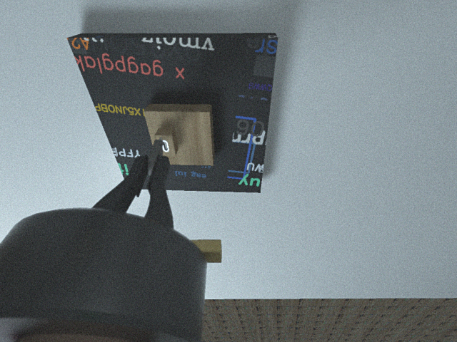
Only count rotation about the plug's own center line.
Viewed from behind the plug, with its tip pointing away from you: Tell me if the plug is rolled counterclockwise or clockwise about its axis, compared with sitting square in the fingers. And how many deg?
12° clockwise
